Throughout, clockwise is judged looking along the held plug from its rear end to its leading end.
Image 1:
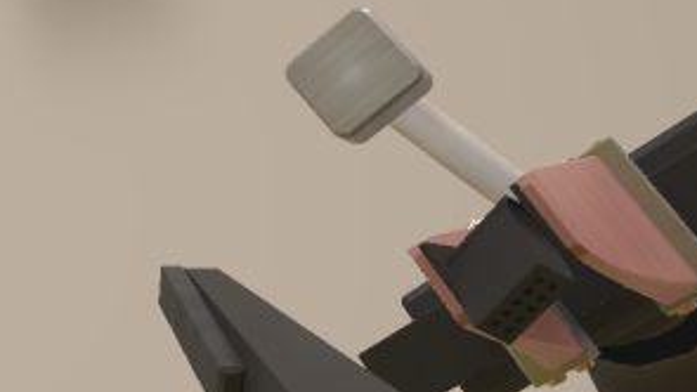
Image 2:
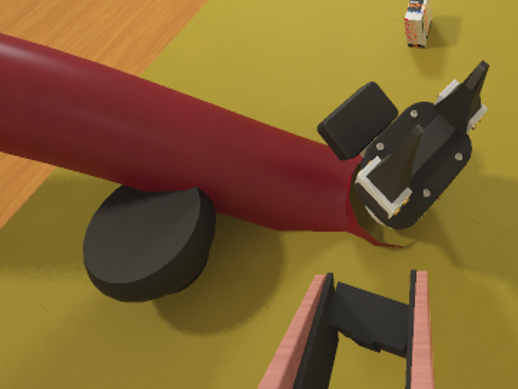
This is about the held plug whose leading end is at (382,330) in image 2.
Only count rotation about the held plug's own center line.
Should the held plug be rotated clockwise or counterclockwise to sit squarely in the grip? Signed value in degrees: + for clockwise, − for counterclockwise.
-18
